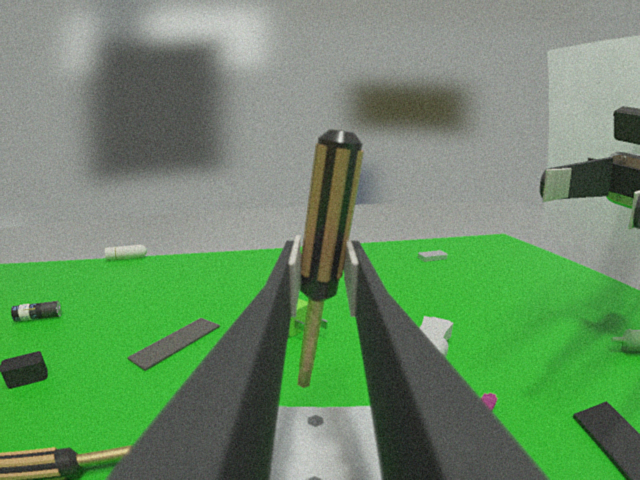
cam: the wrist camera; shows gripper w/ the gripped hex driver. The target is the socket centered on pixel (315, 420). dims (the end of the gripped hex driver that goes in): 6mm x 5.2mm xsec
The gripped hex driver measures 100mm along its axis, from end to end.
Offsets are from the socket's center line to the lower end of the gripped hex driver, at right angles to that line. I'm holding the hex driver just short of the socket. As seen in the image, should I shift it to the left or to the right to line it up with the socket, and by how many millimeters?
To the right, 4.4 mm

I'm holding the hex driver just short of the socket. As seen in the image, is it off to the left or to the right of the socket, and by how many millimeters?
To the left, 4.4 mm

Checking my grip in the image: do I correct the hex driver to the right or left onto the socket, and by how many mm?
Right, 4.4 mm

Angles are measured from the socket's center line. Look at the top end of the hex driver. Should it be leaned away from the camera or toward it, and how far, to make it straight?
Away from the camera, 6 degrees

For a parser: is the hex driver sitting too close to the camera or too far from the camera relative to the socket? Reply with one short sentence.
It is too far from the camera.

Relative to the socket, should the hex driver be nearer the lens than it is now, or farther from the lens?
Nearer

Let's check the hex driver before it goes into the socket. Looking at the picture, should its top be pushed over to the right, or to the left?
Left

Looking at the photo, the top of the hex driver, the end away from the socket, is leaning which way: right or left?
right
